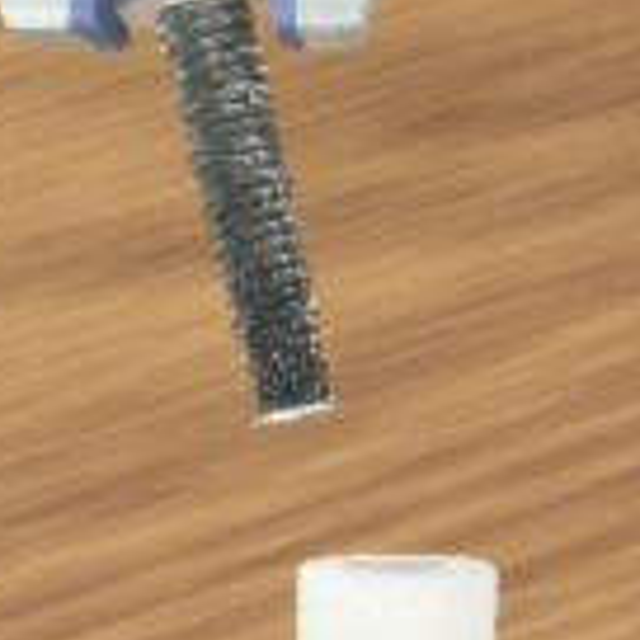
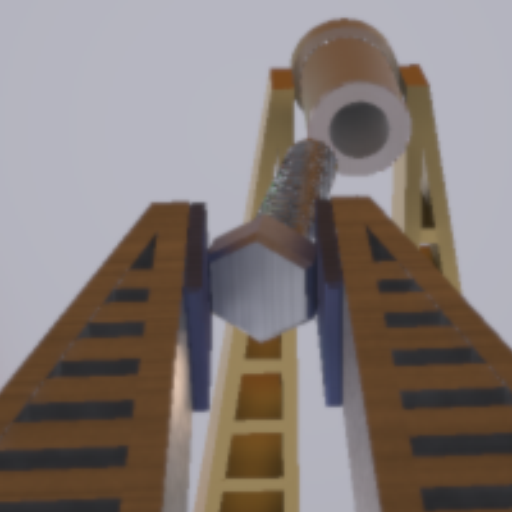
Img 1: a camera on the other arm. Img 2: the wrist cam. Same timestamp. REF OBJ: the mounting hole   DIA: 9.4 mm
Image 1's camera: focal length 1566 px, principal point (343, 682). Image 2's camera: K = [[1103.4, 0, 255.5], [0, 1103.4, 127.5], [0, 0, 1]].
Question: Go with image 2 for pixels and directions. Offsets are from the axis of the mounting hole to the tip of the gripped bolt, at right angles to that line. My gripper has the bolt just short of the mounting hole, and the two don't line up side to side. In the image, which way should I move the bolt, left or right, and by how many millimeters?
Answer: Right, 8.0 mm

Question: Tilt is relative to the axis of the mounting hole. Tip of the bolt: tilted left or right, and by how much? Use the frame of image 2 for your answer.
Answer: Right by 12°

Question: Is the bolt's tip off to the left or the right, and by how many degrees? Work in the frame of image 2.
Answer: The right, 12°

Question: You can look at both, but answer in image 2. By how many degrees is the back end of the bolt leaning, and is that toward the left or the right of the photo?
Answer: 12°, toward the left.
